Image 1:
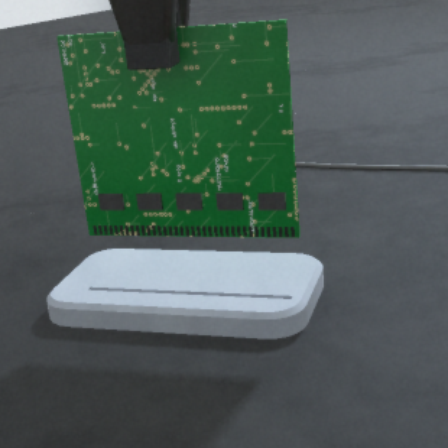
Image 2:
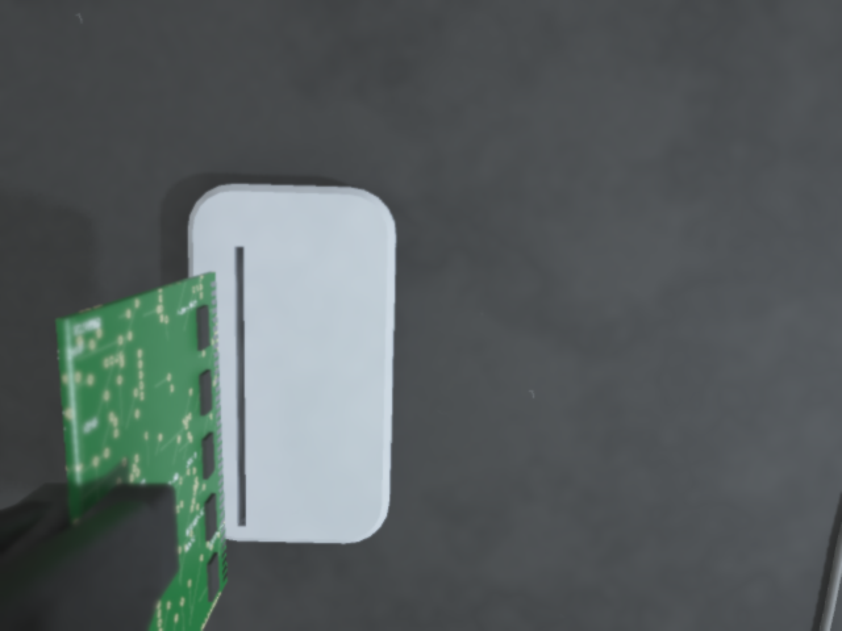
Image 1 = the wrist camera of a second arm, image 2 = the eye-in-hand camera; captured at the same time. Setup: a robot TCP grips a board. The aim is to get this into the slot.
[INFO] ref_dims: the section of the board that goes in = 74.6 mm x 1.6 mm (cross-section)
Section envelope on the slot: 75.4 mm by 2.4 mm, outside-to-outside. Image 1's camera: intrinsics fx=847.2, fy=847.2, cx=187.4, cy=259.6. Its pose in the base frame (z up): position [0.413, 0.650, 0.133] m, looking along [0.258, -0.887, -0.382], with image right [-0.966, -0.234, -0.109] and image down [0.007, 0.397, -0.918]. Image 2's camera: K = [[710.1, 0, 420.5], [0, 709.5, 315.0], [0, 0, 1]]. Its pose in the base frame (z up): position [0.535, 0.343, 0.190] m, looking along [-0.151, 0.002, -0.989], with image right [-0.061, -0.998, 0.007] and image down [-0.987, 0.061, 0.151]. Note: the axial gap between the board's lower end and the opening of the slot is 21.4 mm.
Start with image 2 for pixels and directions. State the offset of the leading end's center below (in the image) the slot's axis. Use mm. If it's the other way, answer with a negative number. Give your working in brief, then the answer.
Leading end at (218, 431), slot at (240, 390)
Gap along the axis ≈ 21.4 mm
Pushed straight in, it lands at (240, 405)
Its miss has a component of 15.2 px toward the bottom of the picture
Scale that way ≈ 3.7 px/mm
Offset = 15.2 / 3.7 = 4.1 mm
Answer: 4.1
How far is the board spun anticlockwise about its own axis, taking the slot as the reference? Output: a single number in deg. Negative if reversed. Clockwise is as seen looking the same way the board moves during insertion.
1
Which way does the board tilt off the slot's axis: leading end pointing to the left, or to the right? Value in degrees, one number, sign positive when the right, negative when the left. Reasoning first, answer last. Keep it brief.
Leading end at (218, 431)
30 mm back along its center line: (175, 480)
If it were straight, that would be at (175, 480)
The difference has a component of 0.0 px to the right
At about 5.24 px/mm, that's 0.0 / 5.24 = 0.0 mm
Its tail end leans asin(0.0 / 30) = 0° that way
Answer: 0
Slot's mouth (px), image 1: (186, 292)
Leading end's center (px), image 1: (190, 236)
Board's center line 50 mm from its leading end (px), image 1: (173, 89)
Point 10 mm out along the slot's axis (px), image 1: (183, 266)
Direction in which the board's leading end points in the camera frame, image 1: [0.11, 0.92, 0.38]
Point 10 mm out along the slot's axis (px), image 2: (230, 400)
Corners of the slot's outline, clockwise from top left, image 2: (234, 249), (243, 249), (246, 523), (237, 523)
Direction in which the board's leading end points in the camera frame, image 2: [-0.01, -0.15, 0.99]
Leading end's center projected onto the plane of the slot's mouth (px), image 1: (197, 293)
